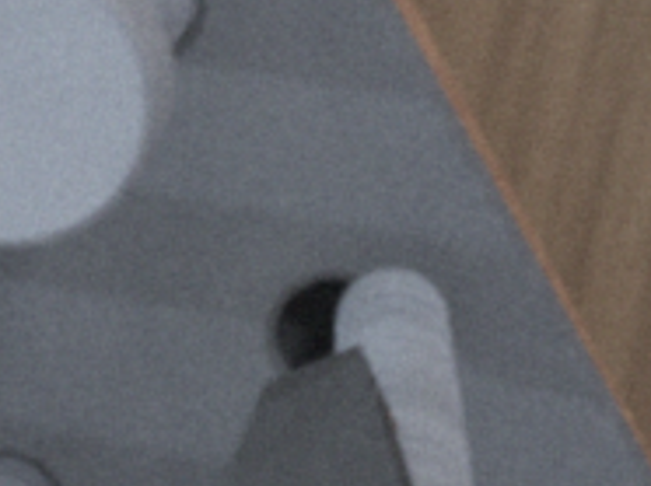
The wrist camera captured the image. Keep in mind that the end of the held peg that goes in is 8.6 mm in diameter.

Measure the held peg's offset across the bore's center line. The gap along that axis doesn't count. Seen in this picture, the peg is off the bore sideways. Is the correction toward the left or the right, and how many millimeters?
Toward the left, 4.7 mm
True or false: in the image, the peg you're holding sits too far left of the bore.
False
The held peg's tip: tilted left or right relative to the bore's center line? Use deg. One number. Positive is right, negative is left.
0
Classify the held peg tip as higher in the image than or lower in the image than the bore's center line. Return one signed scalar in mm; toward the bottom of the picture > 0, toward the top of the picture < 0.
-1.9
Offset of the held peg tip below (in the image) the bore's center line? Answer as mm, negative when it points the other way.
-1.9
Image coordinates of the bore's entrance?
(331, 336)
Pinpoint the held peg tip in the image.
(392, 318)
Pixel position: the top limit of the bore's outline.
(331, 281)
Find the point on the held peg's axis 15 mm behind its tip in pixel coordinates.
(394, 371)
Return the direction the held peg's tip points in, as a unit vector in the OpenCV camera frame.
[0.00, -0.20, 0.98]
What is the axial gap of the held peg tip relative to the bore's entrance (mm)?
1.8
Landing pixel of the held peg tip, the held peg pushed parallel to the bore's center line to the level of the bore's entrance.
(392, 312)
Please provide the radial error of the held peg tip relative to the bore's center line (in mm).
5.1
